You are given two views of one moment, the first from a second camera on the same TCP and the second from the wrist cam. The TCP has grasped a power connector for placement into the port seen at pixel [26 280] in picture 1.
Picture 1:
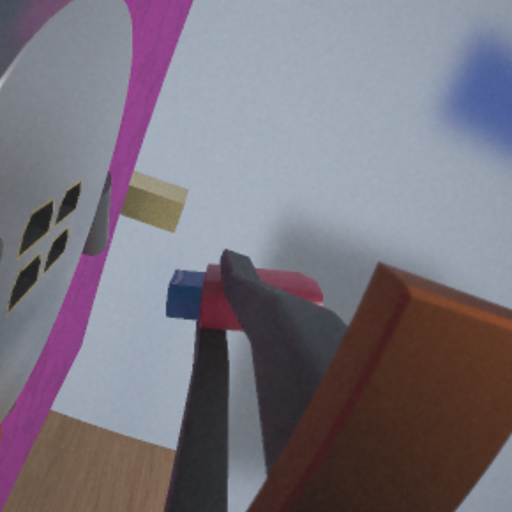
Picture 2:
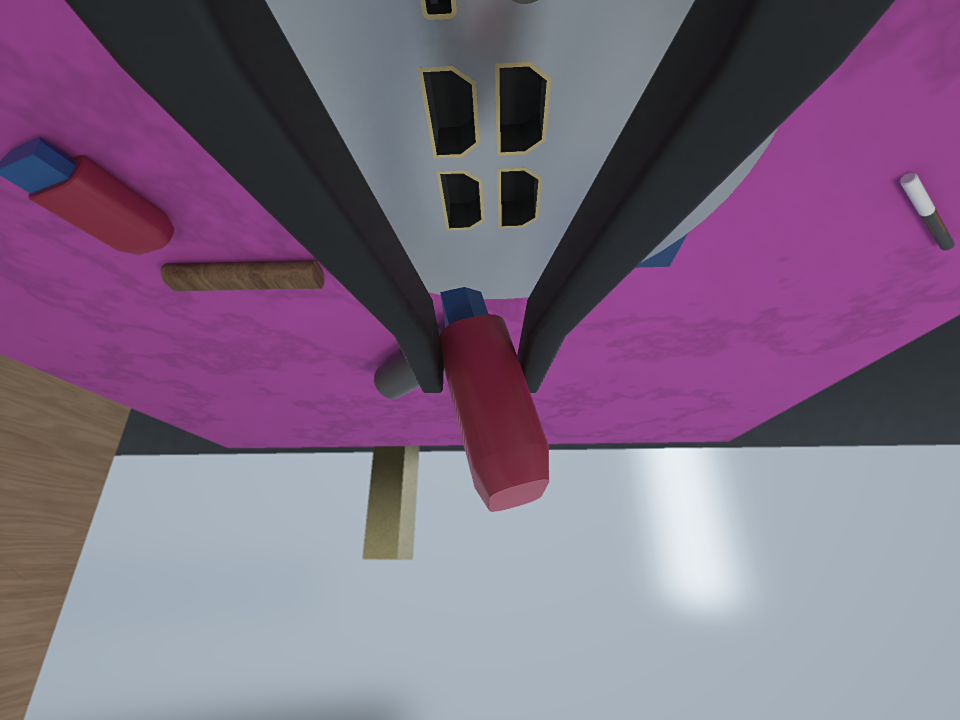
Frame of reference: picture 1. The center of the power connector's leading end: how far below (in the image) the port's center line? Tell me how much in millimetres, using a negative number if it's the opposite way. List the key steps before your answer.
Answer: Tip at [171, 290], port at [26, 280]
Gap along the axis ≈ 41.2 mm
Pushed straight in, it lands at [55, 248]
Its miss has a component of 39.3 px up in the image
Scale that way ≈ 3.23 px/mm
Offset = 39.3 / 3.23 = 12.2 mm
So: -12.2
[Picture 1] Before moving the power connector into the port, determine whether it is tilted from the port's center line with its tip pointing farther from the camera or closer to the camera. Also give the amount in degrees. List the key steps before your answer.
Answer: If it were straight, the power connector would be seen about 93° from end-on
It's seen about 83° from end-on
Its back end leans 93 - 83 = 10° closer to the camera, so its tip points farther from the camera
So: farther, 10°
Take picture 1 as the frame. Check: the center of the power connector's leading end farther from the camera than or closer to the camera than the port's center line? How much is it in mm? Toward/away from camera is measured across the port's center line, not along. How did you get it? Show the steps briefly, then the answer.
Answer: Picture 1: tip at [171, 290], port at [26, 280]
Picture 2: tip at [462, 313], port at [452, 116]
Let g be the gap along the axis, d the offset away from picture 1's camera, and s the offset downward in picture 1
s ≈ -12.2 mm
In picture 1 it looks 45.2 mm out along the axis: 0.97 g + 0.25 d + 0.01 s = 45.2
In picture 2 it looks 44.4 mm out along the axis: 0.6 g + 0.76 d - 0.25 s = 44.4
Solving: g = 41.1 mm, d = 22.0 mm
So: farther, 22.0 mm
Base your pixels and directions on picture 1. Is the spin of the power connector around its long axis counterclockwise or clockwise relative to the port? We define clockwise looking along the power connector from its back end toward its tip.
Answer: clockwise
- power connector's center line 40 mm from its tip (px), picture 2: [506, 459]
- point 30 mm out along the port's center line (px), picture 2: [448, 209]
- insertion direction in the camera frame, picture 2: [0.00, -0.91, 0.42]
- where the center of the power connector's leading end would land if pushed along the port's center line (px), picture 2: [464, 193]
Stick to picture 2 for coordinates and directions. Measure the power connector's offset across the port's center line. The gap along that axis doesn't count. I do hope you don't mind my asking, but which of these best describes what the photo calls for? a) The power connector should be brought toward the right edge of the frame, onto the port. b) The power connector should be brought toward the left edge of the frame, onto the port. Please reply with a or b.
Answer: b
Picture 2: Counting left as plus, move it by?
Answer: 4.0 mm
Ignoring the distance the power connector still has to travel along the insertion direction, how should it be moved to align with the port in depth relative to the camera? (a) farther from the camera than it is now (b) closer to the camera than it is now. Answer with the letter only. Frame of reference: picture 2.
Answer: b
